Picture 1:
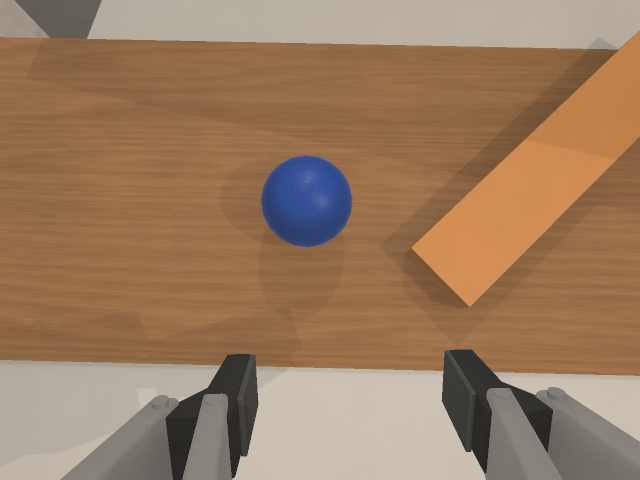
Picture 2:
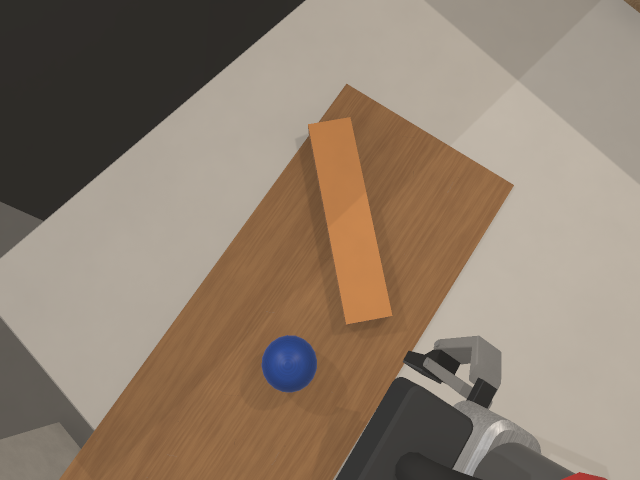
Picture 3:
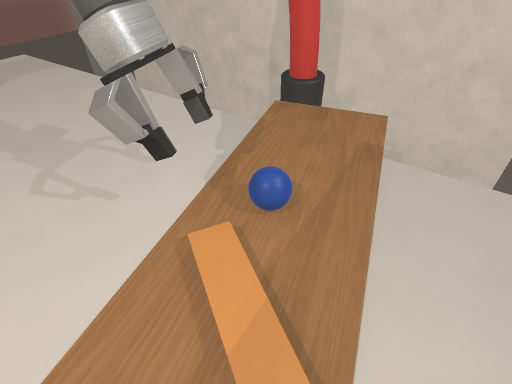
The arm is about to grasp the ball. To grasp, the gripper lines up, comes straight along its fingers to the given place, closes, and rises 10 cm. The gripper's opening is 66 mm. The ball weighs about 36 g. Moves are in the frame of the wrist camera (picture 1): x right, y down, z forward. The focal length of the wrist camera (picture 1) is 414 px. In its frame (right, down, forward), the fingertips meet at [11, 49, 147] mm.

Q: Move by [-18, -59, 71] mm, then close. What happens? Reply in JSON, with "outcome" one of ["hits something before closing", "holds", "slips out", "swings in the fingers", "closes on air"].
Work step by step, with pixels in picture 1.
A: Open fingertips: [242, 222] and [368, 219]
Their height above the table: 26 mm
Way in: clear.
The fingers overlap it by 18 mm from their tips.
Width at the pads: 45 mm
Once gripped, the pads press on it about 15° from head-on.
Weight: about 36 g
Center of mass: [306, 201]
The pads can hold that.
Answer: {"outcome": "holds"}

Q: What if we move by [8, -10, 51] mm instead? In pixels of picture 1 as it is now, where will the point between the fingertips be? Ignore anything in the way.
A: [358, 322]

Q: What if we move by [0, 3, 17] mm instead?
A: [347, 372]

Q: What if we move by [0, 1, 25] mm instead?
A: [345, 359]

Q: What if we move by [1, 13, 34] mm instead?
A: [345, 380]

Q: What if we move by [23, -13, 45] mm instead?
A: [392, 318]

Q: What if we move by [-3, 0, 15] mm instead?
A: [340, 364]

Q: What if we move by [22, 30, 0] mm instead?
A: [411, 461]
